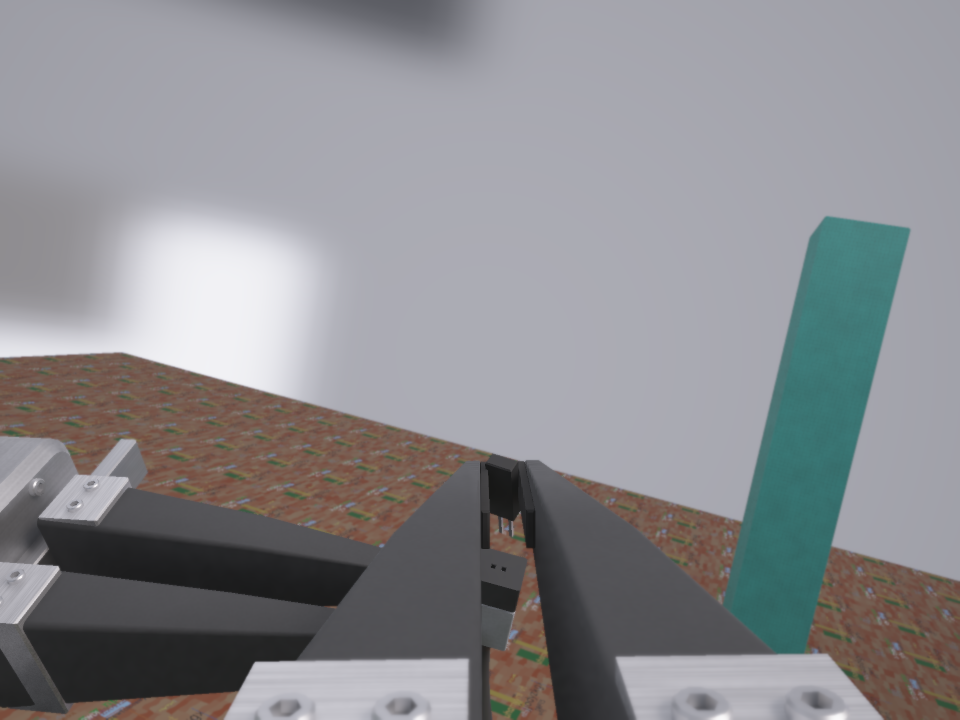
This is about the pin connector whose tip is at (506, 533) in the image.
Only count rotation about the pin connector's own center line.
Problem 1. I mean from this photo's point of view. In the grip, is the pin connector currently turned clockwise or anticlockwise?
Clockwise
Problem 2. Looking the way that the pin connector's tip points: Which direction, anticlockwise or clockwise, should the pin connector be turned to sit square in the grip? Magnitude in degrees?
28.3 degrees anticlockwise
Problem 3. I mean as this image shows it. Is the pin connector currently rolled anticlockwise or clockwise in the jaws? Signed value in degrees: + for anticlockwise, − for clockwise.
-28.3
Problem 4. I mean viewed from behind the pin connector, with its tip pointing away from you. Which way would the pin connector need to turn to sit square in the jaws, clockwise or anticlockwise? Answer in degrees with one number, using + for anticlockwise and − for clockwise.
28.3
